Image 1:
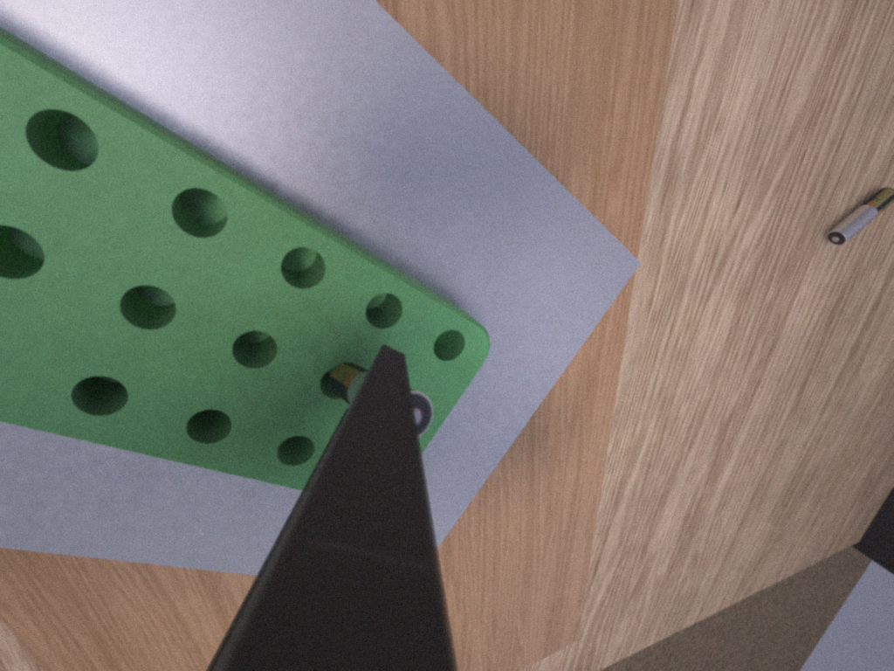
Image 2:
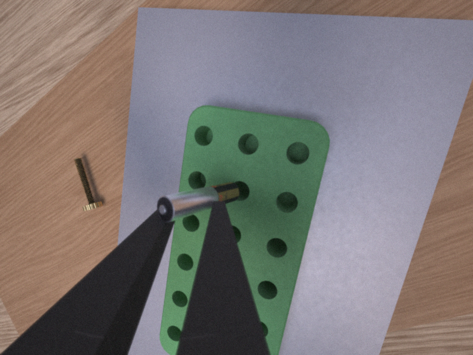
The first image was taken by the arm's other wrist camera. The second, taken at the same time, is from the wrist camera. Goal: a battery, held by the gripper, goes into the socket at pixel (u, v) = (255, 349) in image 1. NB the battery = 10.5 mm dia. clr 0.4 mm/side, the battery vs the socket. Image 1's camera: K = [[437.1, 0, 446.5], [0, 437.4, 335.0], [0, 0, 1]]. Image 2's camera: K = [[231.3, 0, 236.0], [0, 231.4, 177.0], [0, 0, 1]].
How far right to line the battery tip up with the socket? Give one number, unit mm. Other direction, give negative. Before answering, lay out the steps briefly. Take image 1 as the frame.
Tip at (346, 379), socket at (255, 349)
Gap along the axis ≈ 3.7 mm
Pushed straight in, it lands at (343, 374)
Its miss has a component of 79.0 px right
Scale that way ≈ 3.7 px/mm
Offset = 79.0 / 3.7 = 21.4 mm
Answer: -21.4

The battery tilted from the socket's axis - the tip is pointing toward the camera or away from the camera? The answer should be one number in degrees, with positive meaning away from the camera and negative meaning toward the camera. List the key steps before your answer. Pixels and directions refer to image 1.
Tip at (346, 379)
10 mm back along its center line: (357, 386)
If it were straight, that would be at (353, 397)
The difference has a component of 8.6 px toward the camera
At about 3.09 px/mm, that's 8.6 / 3.09 = 2.8 mm
Its back end leans asin(2.8 / 10) = 16° that way, so its tip points away from the camera
Answer: 16

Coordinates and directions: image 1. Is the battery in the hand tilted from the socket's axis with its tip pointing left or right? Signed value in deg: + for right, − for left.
-10

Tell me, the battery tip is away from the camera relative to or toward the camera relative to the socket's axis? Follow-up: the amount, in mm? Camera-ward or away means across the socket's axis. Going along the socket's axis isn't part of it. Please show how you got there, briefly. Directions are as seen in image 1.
Image 1: tip at (346, 379), socket at (255, 349)
Image 2: tip at (232, 191), socket at (231, 234)
Let g be the gap along the axis, d the offset away from image 1's camera, and s the offset to the right in image 1
s ≈ 21.4 mm
In image 1 it looks 10.6 mm out along the axis: 0.42 g + 0.89 d - 0.18 s = 10.6
In image 2 it looks -17.4 mm out along the axis: 0.46 g - 0.82 d - 0.33 s = -17.4
Solving: g = 3.5 mm, d = 14.6 mm
Answer: Away, 14.6 mm
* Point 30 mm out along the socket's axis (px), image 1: (259, 409)
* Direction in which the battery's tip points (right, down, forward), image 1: [-0.51, -0.08, 0.86]
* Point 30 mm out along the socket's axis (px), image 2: (211, 259)
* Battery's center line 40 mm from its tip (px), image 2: (172, 207)
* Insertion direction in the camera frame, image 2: [0.28, -0.13, 0.95]
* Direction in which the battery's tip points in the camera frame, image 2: [0.58, -0.10, 0.81]
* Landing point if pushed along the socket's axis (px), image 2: (234, 190)
